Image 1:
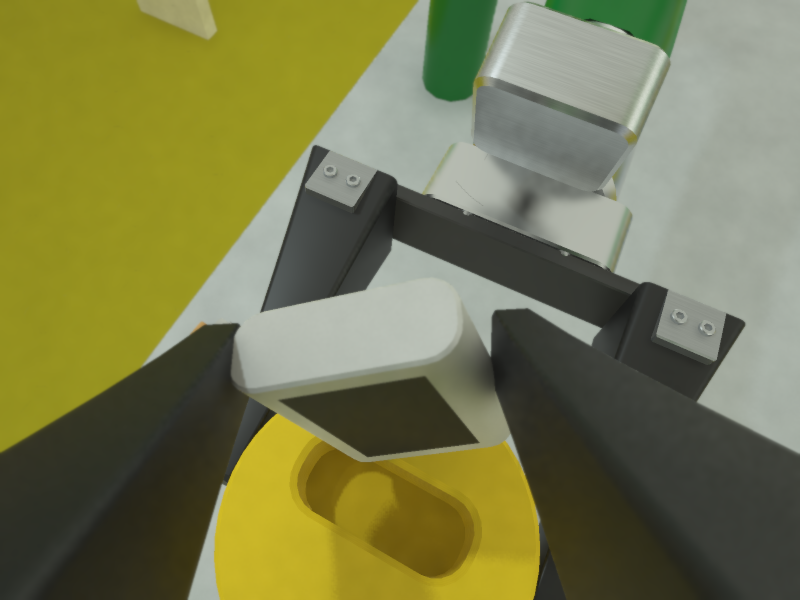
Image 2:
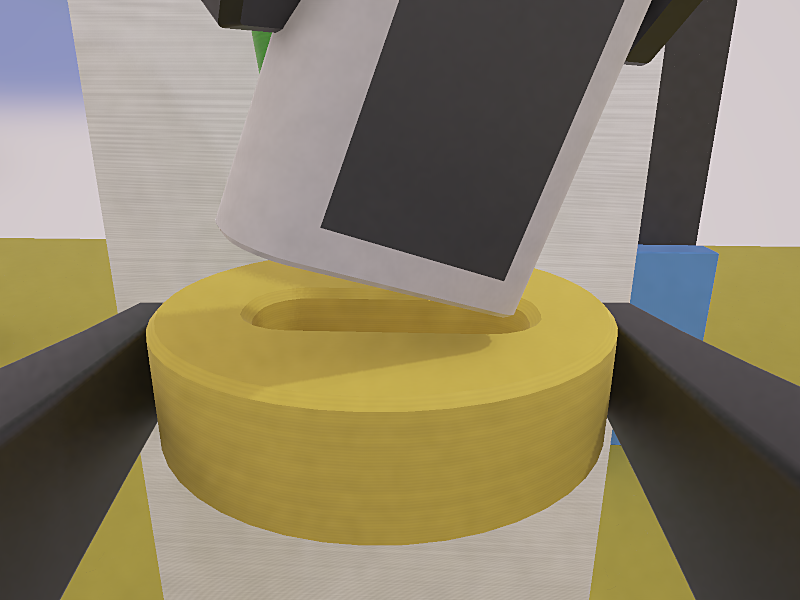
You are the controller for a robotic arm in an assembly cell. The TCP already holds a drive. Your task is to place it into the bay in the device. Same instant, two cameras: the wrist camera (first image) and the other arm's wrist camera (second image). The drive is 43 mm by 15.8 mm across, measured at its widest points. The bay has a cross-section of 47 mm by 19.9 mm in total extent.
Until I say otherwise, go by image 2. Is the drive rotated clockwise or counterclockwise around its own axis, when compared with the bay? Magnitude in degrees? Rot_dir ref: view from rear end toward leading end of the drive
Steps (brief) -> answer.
Across its leading end, its midline runs from [223, 234] to [493, 303]
Matched to the bay, that would run from [228, 217] to [524, 329]
So it's rolled about 31° counterclockwise
Final answer: Counterclockwise, 31°
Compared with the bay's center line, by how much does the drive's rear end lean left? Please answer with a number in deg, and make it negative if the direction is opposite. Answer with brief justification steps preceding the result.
Leading end at [378, 274]
30 mm back along its center line: [465, 44]
If it were straight, that would be at [376, 23]
The difference has a component of 89.6 px right
At about 8.48 px/mm, that's 89.6 / 8.48 = 10.6 mm
Its rear end leans asin(10.6 / 30) = 21° that way, so its leading end points left
Final answer: -21
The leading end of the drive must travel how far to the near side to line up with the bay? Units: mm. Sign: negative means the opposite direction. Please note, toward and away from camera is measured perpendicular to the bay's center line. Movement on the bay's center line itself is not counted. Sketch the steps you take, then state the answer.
Leading end at [378, 274], bay at [390, 308]
Gap along the axis ≈ 11.5 mm
Pushed straight in, it lands at [379, 355]
Its miss has a component of 46.6 px to the near side
Scale that way ≈ 2.29 px/mm
Offset = 46.6 / 2.29 = 20.3 mm
Final answer: -20.3
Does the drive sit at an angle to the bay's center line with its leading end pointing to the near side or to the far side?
Near side
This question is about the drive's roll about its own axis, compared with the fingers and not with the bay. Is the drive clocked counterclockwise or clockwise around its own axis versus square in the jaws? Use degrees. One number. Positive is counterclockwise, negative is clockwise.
-1
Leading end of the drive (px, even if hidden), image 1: [426, 423]
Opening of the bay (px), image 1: [384, 504]
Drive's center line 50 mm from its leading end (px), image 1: [343, 340]
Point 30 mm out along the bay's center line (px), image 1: [385, 491]
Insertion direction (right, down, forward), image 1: [-0.02, 0.41, 0.91]
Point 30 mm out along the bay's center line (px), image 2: [390, 125]
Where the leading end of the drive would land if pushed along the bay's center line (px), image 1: [423, 432]
